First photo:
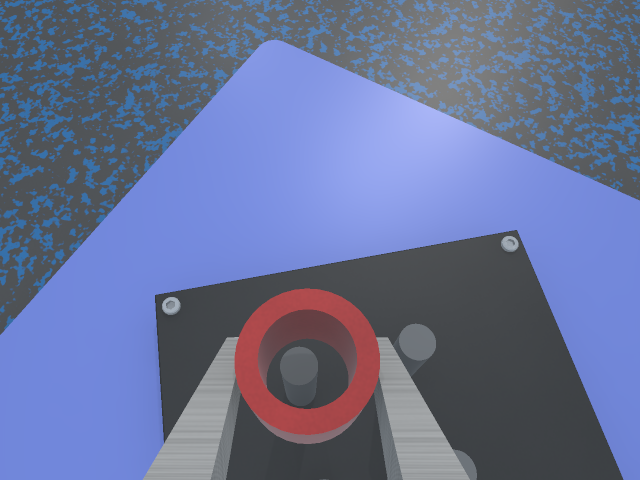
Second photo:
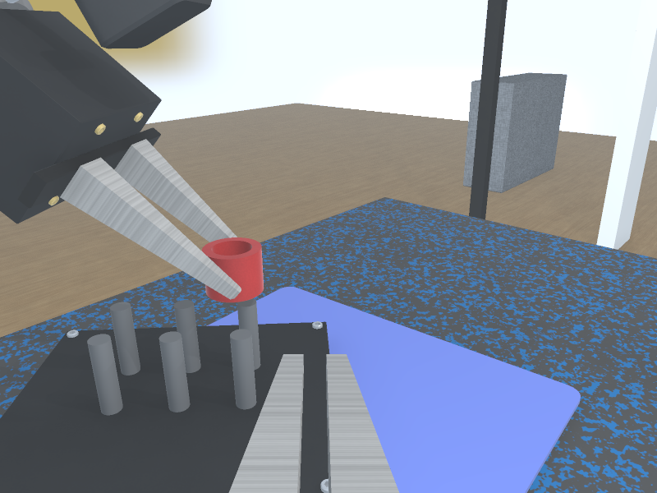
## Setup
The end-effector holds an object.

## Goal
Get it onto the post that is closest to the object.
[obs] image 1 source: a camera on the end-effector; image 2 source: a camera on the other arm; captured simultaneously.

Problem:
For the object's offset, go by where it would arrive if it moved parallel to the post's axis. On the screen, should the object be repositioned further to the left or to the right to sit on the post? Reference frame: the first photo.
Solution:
It should be repositioned further to the left.
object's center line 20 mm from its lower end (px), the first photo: (307, 359)
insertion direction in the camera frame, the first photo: [-0.02, 0.44, 0.90]
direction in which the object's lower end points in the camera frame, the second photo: [0.01, 0.93, 0.37]
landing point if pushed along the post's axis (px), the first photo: (307, 385)
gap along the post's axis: 0.8 cm
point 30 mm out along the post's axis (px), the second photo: (242, 245)
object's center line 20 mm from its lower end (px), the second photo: (232, 251)
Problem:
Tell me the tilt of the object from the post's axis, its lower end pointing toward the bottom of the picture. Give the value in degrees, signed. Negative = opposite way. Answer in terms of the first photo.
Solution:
0
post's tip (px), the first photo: (299, 365)
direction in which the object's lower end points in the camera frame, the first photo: [-0.02, 0.45, 0.90]
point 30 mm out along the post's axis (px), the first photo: (296, 332)
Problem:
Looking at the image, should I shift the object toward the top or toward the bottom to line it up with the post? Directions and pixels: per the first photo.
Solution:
Shift it toward the top of the image.
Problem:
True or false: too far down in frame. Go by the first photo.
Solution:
True
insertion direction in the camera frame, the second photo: [0.01, 0.93, 0.37]
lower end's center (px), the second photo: (235, 289)
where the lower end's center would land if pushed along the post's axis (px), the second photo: (236, 303)
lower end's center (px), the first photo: (307, 379)
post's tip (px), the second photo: (246, 302)
